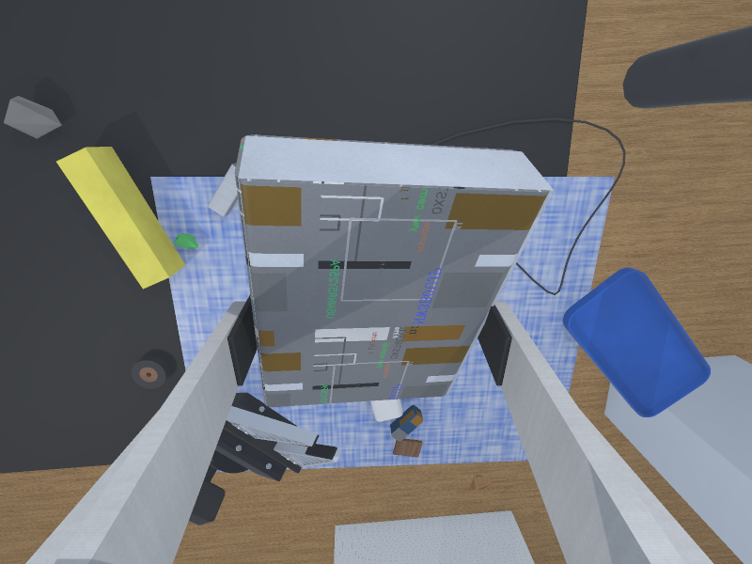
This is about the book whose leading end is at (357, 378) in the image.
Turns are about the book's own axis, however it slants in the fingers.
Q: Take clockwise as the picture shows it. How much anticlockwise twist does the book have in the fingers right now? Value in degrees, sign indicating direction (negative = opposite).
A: 7.8
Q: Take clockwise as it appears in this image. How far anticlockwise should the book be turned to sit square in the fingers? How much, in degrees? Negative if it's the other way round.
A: -7.8
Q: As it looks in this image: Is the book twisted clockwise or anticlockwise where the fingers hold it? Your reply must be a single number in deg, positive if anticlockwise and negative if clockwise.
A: 7.8
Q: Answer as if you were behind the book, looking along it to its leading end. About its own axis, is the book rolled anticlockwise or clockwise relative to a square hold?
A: Anticlockwise
